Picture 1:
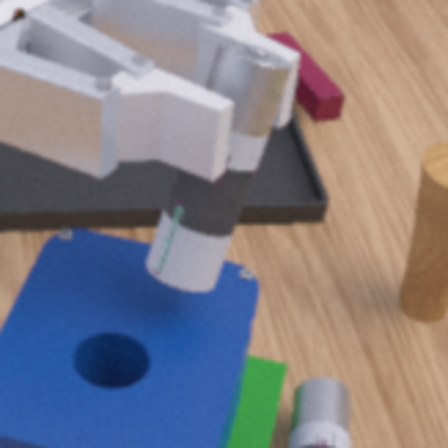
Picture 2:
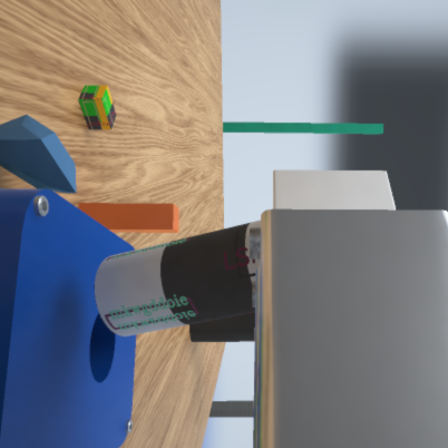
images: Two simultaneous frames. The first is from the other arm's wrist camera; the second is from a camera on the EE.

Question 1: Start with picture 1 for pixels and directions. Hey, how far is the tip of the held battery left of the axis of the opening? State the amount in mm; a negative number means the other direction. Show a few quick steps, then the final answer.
Leading end at [180, 274], opening at [111, 360]
Gap along the axis ≈ 12.9 mm
Pushed straight in, it lands at [176, 306]
Its miss has a component of 59.6 px right
Scale that way ≈ 3.39 px/mm
Offset = 59.6 / 3.39 = 17.6 mm
So: -17.6
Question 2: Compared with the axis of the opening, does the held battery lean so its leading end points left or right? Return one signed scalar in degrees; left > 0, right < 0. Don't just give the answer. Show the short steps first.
Leading end at [180, 274]
50 mm back along its center line: [233, 119]
If it were straight, that would be at [196, 135]
The difference has a component of 38.2 px right
At about 3.67 px/mm, that's 38.2 / 3.67 = 10.4 mm
Its back end leans asin(10.4 / 50) = 12° that way, so its leading end points left
So: 12
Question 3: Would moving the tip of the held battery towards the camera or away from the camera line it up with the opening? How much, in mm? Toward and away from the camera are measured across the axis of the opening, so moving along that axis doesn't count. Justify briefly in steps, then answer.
Picture 1: leading end at [180, 274], opening at [111, 360]
Picture 2: leading end at [120, 295], opening at [103, 345]
Let g be the gap along the axis, d the offset away from picture 1's camera, and s the offset to the right in picture 1
s ≈ 17.6 mm
In picture 1 it looks 26.4 mm out along the axis: 0.69 g + 0.72 d - 0.03 s = 26.4
In picture 2 it looks 3.3 mm out along the axis: 0.95 g - 0.31 d - 0.06 s = 3.3
Solving: g = 12.8 mm, d = 25.1 mm
So: Towards, 25.1 mm
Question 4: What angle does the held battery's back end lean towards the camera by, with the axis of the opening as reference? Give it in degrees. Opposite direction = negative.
-17
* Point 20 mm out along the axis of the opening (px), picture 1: [114, 309]
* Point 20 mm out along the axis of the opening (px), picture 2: [168, 344]
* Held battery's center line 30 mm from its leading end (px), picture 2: [227, 272]
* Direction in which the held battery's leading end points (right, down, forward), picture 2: [-0.94, 0.21, 0.26]
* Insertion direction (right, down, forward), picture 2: [-1.00, 0.00, -0.03]
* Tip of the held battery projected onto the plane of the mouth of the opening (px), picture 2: [69, 295]
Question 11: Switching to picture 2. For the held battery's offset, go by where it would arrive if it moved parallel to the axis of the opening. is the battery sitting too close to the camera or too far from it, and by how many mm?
too close to the camera, 27.2 mm
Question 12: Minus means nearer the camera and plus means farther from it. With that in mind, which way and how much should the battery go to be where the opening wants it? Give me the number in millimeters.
+27.2 mm
